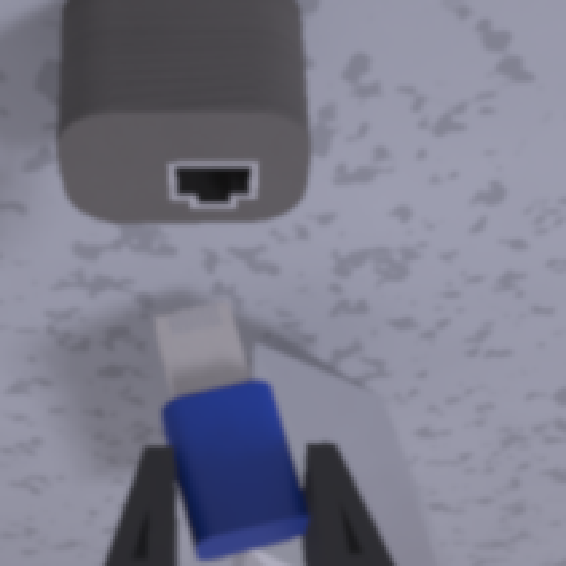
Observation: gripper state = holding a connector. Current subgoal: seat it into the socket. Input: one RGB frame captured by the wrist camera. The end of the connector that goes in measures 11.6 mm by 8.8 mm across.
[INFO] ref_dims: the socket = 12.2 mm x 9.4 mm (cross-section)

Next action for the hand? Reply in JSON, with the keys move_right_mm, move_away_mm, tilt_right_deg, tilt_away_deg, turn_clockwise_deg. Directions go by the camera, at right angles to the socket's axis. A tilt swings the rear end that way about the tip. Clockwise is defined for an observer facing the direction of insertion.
{"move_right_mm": 4.0, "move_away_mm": -4.2, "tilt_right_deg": -13, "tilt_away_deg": -1, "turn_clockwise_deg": -1}
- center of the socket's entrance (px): (213, 181)
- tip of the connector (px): (191, 318)
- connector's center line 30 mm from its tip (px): (240, 493)
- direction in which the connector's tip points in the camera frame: [-0.26, -0.91, 0.32]
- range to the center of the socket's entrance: 16.9 cm
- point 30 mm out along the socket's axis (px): (218, 345)
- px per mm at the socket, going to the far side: 4.0
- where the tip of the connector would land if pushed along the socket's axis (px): (189, 197)
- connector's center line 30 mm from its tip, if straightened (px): (194, 498)
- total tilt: 13°
